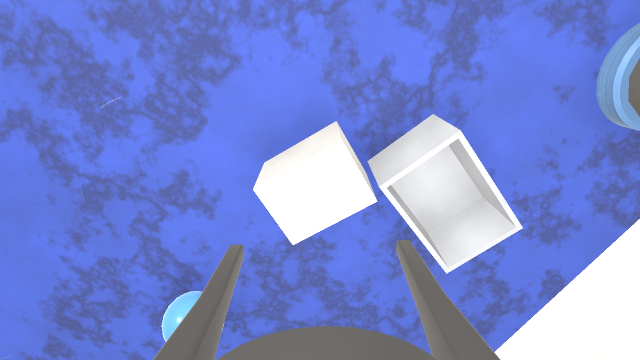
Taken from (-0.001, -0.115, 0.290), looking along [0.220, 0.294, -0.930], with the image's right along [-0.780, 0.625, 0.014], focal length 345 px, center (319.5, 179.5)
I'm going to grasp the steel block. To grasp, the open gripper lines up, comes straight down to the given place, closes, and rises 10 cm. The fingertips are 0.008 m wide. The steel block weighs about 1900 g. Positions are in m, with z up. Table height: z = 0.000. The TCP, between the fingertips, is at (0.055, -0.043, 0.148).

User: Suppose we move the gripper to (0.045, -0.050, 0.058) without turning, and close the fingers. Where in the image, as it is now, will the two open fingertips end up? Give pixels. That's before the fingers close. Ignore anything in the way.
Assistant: (271, 164) and (374, 162)

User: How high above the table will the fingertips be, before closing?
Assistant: 0.058 m

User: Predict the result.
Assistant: It slips out as the fingers close.
